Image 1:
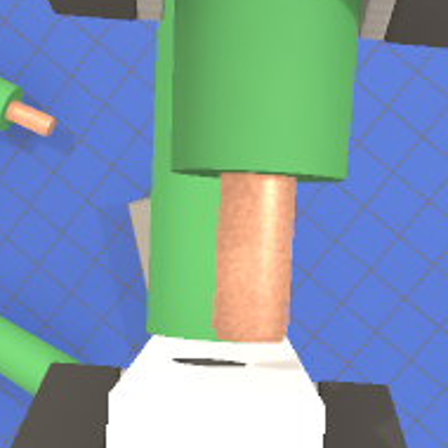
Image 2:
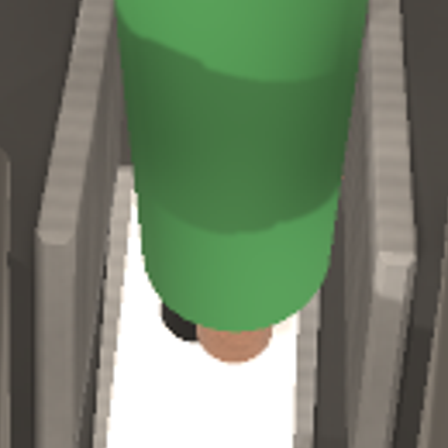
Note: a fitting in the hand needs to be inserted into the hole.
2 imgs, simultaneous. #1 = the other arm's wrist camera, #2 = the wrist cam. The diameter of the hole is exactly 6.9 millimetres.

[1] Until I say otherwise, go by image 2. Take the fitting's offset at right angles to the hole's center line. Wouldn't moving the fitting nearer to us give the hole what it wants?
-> No

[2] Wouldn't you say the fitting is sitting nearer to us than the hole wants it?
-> Yes

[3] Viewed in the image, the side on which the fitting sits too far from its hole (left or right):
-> Right
